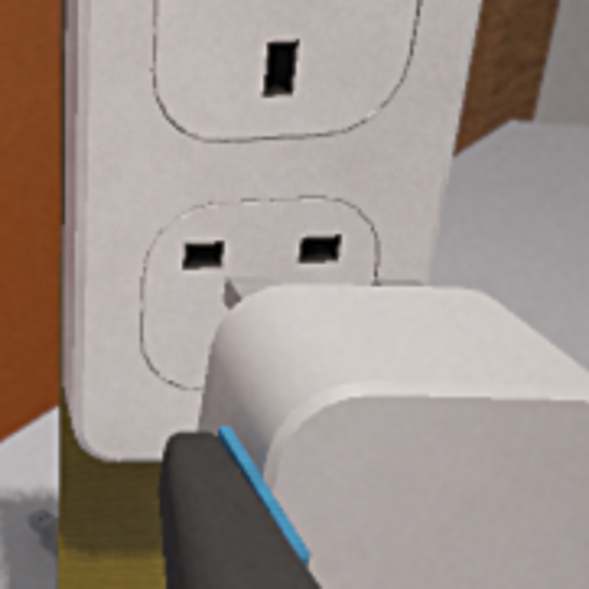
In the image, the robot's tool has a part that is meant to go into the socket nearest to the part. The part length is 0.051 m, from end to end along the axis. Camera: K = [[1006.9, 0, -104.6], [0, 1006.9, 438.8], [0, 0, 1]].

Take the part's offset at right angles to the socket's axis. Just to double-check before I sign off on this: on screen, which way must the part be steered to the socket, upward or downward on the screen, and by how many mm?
Downward, 8.0 mm

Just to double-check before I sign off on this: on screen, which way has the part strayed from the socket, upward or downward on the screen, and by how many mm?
Upward, 8.0 mm

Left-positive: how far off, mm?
5.0 mm

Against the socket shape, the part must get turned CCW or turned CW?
CCW

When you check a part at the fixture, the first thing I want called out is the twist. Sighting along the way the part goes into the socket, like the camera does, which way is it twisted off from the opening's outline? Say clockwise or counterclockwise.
clockwise

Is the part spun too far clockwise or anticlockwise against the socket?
clockwise
